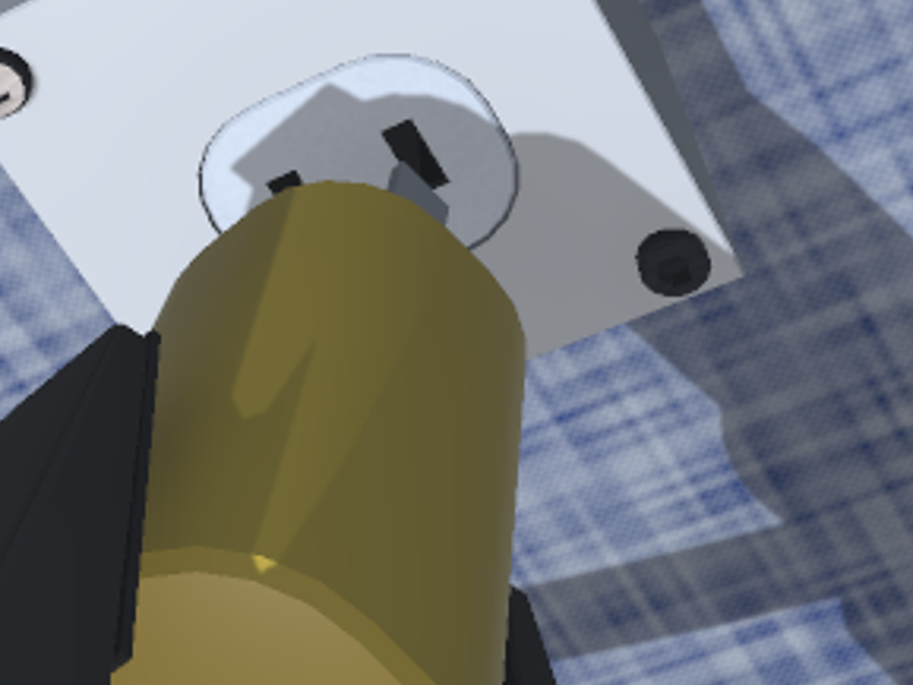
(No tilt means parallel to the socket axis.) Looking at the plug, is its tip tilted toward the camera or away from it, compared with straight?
away
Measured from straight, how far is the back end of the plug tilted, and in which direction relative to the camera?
5.4°, toward the camera
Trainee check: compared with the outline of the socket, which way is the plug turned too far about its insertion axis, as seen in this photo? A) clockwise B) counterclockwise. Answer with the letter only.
B
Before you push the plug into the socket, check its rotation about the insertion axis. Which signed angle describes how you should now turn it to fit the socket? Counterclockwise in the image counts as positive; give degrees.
-16.8°
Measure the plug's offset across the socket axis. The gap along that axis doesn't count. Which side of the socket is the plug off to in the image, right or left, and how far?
Right, 1.6 mm
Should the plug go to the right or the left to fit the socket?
It should go to the left.
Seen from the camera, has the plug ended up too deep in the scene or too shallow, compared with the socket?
Too deep
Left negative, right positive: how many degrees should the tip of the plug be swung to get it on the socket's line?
-8.5°
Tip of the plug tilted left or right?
Right
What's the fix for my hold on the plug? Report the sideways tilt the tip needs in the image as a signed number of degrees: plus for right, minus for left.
-8.5°
